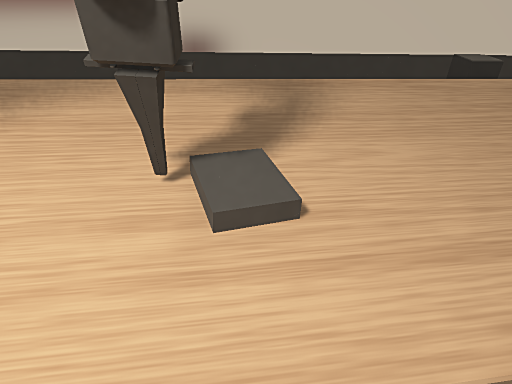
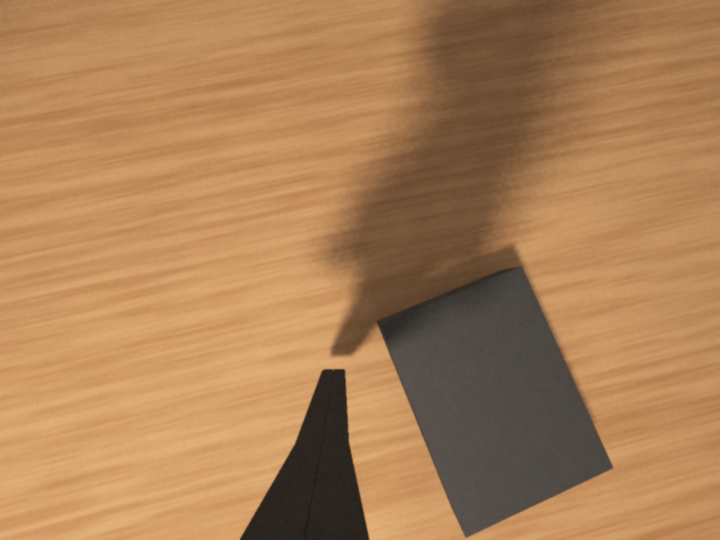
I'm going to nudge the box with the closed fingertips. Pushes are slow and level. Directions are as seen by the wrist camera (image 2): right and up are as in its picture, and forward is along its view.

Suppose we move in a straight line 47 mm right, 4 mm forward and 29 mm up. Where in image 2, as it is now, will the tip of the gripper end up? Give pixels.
[420, 316]

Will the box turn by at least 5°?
Yes.

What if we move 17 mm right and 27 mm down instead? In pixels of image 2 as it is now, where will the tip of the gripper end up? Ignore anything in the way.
[366, 422]
